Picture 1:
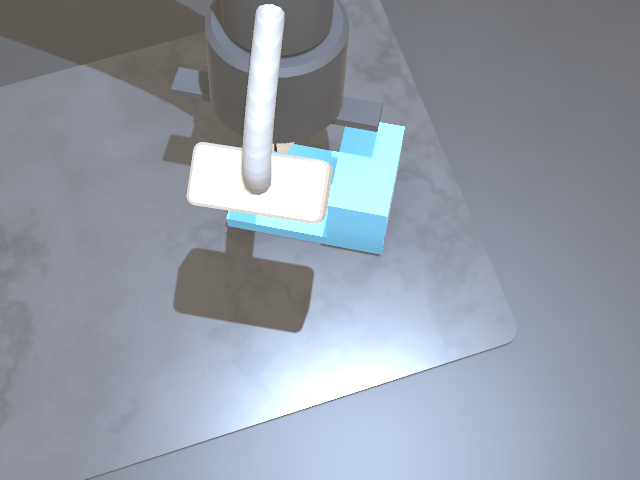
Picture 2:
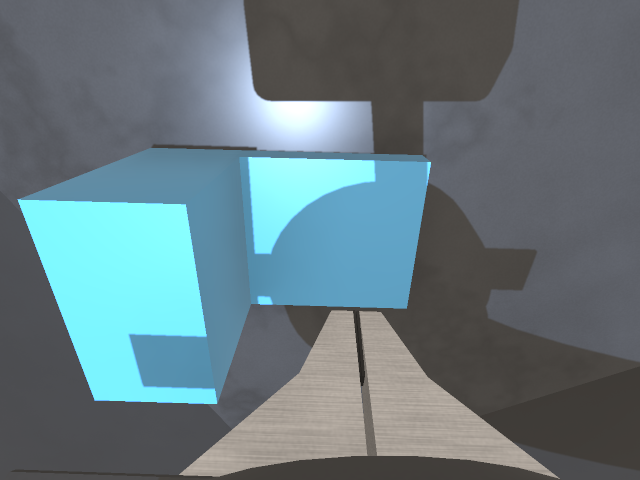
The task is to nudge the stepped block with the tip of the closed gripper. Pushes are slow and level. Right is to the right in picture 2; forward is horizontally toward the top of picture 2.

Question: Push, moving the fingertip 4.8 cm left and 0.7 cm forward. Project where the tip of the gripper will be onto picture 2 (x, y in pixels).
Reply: [178, 294]

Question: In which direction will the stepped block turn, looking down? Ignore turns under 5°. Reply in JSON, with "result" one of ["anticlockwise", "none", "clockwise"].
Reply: {"result": "none"}

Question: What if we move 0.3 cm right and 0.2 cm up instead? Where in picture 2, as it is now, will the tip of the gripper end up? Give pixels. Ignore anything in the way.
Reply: [365, 319]

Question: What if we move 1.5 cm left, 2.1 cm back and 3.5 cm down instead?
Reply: [309, 300]

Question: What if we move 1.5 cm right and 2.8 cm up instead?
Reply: [441, 405]

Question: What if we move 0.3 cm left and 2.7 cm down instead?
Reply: [342, 266]

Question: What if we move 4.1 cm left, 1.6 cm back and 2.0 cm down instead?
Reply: [233, 312]

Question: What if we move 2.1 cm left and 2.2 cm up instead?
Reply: [268, 378]
